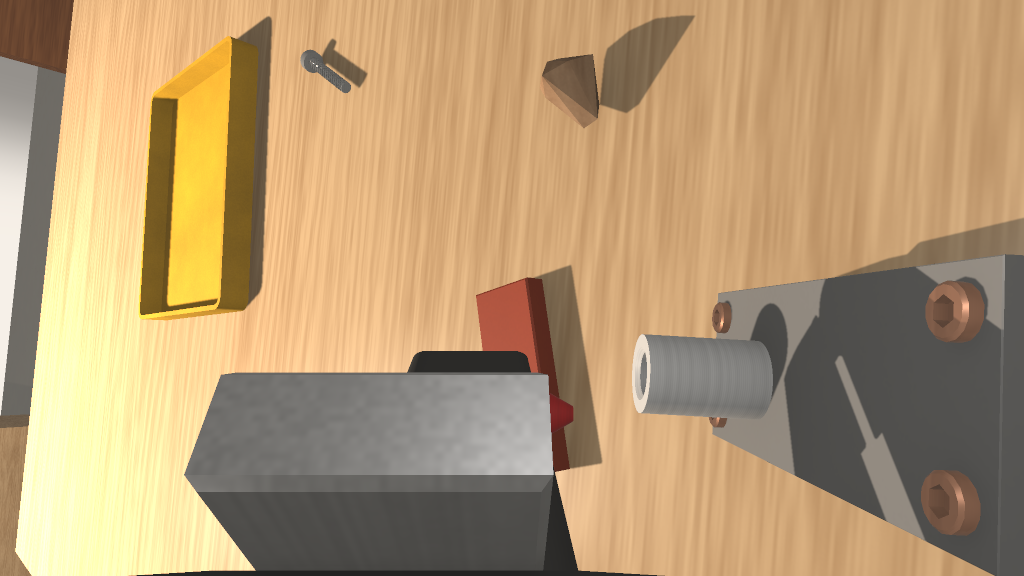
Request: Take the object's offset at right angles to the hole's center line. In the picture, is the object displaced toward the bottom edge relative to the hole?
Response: Yes

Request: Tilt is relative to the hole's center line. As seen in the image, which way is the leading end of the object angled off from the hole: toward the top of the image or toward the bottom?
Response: top

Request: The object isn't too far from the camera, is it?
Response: No, it isn't.

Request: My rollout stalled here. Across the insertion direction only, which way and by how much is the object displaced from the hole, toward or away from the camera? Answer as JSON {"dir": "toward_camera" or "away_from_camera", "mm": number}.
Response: {"dir": "toward_camera", "mm": 12}
